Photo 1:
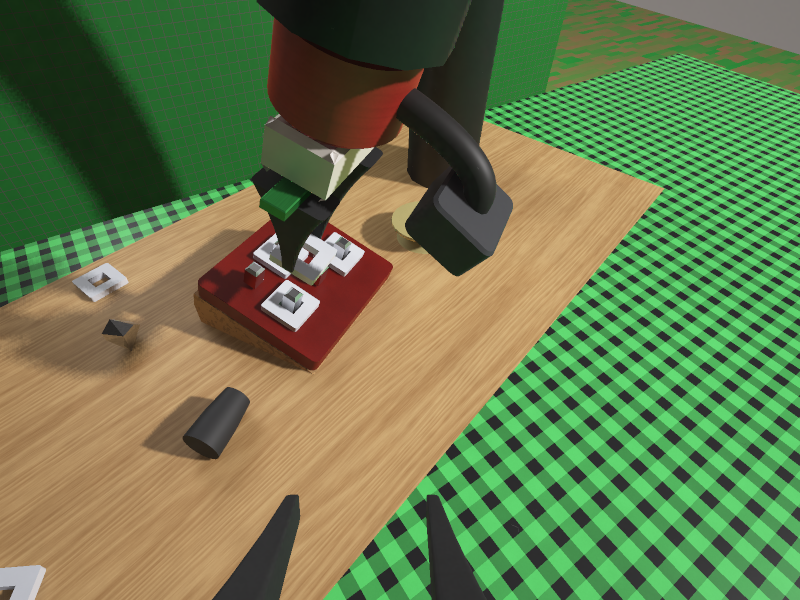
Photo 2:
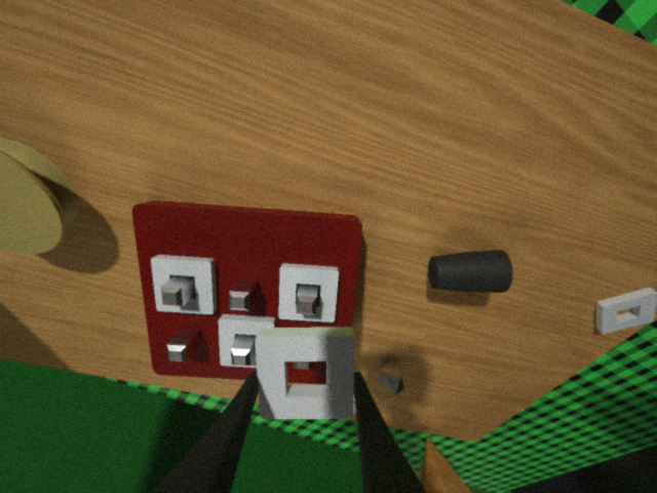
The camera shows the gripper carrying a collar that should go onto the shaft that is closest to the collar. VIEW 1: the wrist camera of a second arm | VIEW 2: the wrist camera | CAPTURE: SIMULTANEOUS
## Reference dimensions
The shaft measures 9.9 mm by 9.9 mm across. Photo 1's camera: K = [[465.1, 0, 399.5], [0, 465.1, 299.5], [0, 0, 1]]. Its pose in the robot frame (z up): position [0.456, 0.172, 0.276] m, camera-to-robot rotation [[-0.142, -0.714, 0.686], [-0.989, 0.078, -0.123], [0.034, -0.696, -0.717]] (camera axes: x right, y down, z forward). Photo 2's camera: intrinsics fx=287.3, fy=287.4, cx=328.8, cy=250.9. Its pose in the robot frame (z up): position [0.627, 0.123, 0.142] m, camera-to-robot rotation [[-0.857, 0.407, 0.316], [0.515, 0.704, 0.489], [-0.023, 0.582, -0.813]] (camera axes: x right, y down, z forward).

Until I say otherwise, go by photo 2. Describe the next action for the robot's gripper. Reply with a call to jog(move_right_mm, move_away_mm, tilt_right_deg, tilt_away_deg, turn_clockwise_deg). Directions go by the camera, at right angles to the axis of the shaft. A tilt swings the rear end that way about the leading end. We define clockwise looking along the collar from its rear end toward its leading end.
jog(-3.6, 2.4, 0, 3, 4)
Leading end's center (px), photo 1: (303, 257)
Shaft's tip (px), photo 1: (293, 293)
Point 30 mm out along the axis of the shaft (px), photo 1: (300, 267)
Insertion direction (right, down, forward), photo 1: [-0.31, 0.55, 0.77]
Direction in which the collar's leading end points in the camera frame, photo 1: [-0.36, 0.52, 0.77]
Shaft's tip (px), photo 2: (306, 307)
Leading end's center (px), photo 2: (307, 368)
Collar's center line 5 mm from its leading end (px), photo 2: (305, 378)
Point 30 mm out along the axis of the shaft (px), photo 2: (300, 345)
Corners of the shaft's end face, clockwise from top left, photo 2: (300, 301), (312, 302), (311, 313), (299, 312)
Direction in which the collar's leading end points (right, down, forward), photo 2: [0.00, -0.25, 0.97]
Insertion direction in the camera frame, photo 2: [0.00, -0.30, 0.95]
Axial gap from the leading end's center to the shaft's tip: 45.3 mm
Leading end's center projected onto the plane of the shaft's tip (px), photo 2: (314, 303)
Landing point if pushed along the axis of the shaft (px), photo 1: (293, 298)
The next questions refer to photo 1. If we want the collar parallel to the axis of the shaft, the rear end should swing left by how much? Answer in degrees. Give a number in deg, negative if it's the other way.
+3
